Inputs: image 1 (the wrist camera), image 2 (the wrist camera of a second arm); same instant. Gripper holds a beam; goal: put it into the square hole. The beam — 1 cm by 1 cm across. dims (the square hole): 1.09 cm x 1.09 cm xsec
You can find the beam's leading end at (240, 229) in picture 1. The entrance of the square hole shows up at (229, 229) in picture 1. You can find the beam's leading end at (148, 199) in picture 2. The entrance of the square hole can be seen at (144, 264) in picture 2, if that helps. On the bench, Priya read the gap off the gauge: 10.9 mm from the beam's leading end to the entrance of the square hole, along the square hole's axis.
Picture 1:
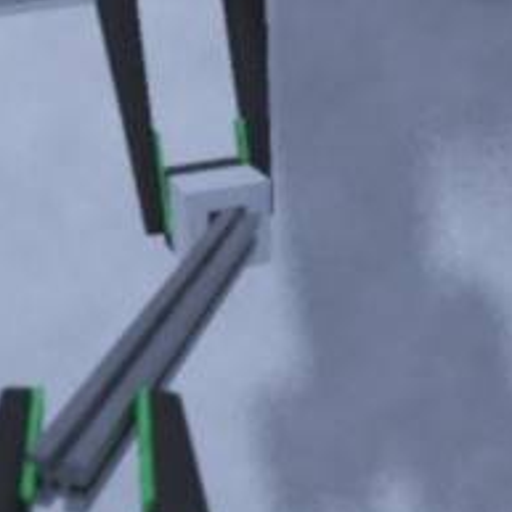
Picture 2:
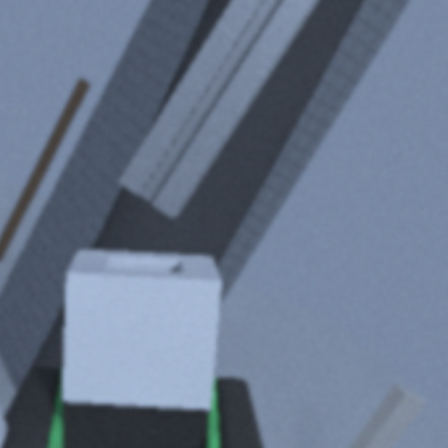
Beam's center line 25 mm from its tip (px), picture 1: (216, 262)
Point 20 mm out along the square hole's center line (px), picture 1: (251, 249)
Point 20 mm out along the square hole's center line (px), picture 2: (151, 140)
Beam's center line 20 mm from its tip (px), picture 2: (219, 88)
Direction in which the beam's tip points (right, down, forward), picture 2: [-0.54, 0.80, 0.27]
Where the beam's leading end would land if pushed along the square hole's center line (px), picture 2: (145, 267)
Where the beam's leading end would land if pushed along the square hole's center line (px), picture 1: (228, 218)

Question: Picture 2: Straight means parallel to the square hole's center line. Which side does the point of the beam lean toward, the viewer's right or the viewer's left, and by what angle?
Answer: The viewer's left, 30°

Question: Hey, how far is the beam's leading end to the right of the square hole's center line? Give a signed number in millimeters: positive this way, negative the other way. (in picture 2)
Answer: 0.1

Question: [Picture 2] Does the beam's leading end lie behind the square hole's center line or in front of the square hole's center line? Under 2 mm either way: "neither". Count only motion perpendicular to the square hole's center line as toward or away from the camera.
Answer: In front

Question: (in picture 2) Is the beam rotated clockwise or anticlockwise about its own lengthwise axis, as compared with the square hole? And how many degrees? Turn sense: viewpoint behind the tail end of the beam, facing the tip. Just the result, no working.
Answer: 8 degrees clockwise
